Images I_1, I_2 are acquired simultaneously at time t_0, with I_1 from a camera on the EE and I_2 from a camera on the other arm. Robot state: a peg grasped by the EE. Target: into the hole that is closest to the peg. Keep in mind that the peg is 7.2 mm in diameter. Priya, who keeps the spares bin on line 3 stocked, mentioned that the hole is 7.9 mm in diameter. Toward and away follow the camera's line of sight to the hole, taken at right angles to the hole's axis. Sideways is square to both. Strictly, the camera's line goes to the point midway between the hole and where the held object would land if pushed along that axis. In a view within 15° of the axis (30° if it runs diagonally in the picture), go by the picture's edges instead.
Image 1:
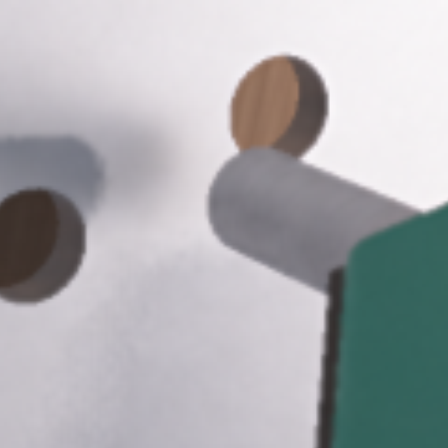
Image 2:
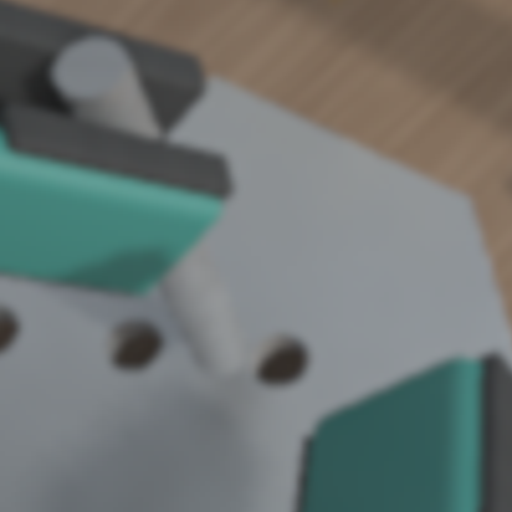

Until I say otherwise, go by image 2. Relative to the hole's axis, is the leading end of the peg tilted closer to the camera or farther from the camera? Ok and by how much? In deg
Closer, 3°

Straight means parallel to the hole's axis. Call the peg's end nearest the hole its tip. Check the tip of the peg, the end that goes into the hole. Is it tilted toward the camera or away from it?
Toward the camera

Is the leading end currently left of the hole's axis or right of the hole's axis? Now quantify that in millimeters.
Left, 6.4 mm

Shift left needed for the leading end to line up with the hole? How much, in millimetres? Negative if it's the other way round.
-6.4
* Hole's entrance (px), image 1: (279, 111)
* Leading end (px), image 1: (256, 200)
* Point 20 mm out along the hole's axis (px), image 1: (442, 179)
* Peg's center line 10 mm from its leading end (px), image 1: (330, 233)
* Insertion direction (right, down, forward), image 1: [-0.59, -0.26, 0.76]
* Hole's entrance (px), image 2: (279, 360)
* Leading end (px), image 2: (221, 351)
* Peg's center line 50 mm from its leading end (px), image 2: (105, 99)
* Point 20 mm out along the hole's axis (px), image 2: (249, 284)
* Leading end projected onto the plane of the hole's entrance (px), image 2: (230, 370)
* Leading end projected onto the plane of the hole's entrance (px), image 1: (214, 181)
